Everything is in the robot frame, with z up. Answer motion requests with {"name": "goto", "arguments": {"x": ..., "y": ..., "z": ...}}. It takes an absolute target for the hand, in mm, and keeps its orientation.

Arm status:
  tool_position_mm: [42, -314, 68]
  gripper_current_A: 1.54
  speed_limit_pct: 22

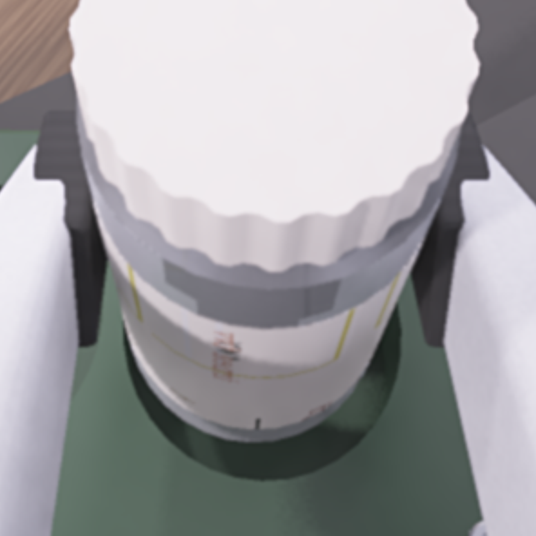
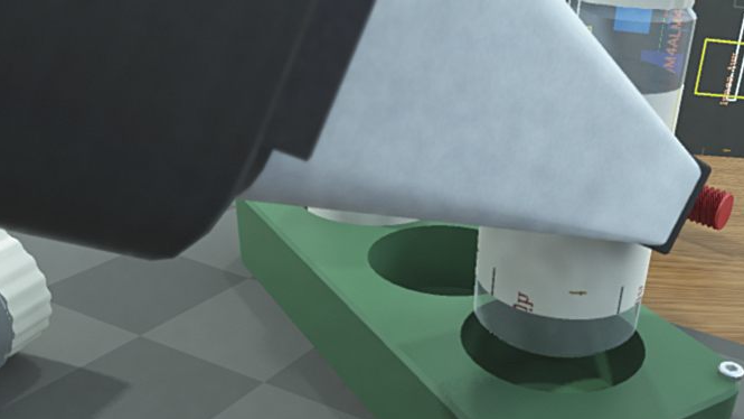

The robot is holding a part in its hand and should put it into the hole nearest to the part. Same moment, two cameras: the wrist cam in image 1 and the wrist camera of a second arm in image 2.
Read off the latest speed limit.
22%
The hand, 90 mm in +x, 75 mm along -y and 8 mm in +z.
{"name": "goto", "arguments": {"x": 132, "y": -389, "z": 76}}
